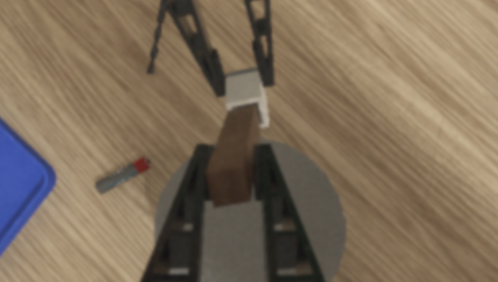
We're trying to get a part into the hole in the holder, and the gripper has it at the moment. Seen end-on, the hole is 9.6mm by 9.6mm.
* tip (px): x=244, y=120
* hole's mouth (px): x=247, y=115
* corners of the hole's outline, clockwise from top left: x=231, y=107, x=258, y=101, x=263, y=123, x=237, y=129
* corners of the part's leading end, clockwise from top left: x=228, y=110, x=255, y=104, x=260, y=131, x=234, y=136
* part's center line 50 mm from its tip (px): x=233, y=166
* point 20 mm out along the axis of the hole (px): x=249, y=148
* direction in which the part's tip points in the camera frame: [0.08, -0.04, 1.00]
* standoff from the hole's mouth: 13.5 mm
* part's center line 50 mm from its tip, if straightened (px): x=248, y=219
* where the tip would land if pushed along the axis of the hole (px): x=243, y=99
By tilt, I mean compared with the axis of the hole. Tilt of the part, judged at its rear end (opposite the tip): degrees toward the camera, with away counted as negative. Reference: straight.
19°
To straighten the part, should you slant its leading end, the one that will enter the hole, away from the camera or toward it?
toward
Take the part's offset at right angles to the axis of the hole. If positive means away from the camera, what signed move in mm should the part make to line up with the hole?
+6.6 mm
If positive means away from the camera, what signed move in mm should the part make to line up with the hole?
+6.6 mm
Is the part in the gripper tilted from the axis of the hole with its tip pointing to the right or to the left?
right
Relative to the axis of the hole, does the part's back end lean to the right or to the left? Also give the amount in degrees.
left, 4 degrees
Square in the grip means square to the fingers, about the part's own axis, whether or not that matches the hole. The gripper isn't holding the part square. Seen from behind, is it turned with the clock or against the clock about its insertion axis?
It's turned against the clock.
